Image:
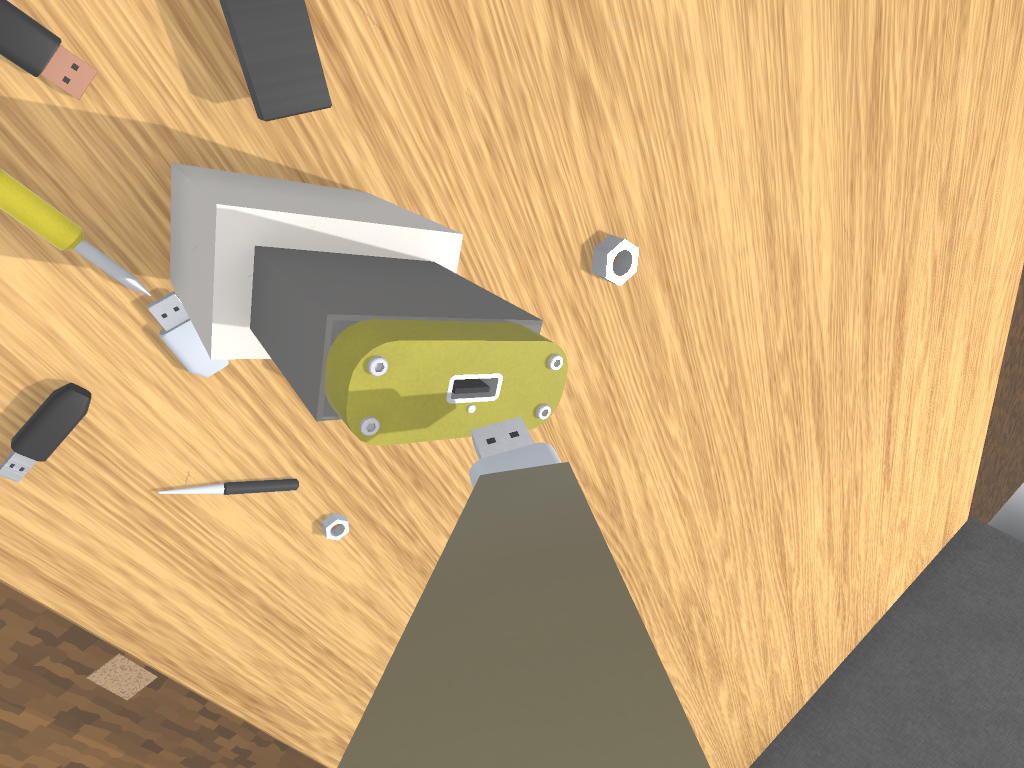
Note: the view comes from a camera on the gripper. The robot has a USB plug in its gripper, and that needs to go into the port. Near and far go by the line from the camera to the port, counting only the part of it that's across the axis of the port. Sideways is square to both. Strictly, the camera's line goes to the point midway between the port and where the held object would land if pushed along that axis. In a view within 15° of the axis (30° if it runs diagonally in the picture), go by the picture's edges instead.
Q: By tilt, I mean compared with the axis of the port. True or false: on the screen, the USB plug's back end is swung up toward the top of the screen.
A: False
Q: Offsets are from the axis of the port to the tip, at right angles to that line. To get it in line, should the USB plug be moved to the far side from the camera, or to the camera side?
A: To the camera side, 4.9 mm.
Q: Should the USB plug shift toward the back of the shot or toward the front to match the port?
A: Toward the front
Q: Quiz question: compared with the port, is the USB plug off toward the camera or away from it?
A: Away from it
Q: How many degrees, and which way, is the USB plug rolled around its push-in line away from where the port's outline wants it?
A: 22.5° counterclockwise.
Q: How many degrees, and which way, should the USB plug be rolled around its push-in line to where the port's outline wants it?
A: 22.5° clockwise.
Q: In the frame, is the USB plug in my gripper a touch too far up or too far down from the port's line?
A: down
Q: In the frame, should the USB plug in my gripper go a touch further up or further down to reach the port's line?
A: up
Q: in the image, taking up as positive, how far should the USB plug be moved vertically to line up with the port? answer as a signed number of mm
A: +4.3 mm
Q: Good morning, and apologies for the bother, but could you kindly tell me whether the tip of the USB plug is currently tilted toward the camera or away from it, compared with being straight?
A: Away
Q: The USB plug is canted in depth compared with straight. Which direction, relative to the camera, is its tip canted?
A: Away from the camera
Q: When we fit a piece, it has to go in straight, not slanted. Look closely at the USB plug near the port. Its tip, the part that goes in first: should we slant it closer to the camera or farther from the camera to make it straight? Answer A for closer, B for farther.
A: A
